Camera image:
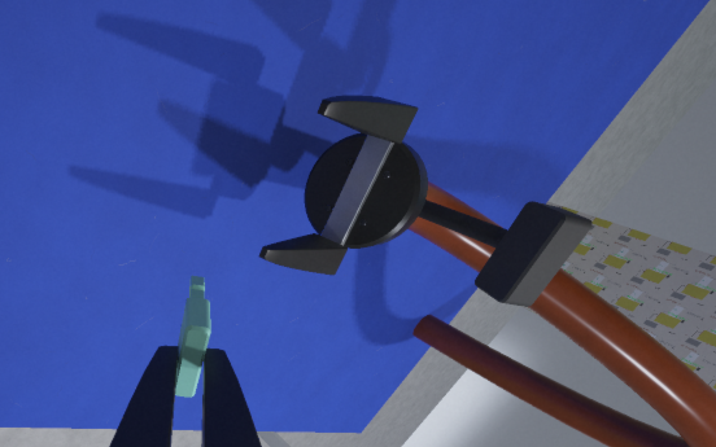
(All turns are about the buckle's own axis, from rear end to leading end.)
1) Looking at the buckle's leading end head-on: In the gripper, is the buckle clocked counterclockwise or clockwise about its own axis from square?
Counterclockwise

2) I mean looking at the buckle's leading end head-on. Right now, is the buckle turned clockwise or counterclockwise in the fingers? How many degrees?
6.8° counterclockwise

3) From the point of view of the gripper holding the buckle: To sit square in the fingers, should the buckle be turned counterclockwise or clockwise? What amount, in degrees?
6.8° counterclockwise

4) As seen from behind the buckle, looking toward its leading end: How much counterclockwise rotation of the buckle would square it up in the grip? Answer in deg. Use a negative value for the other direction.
6.8
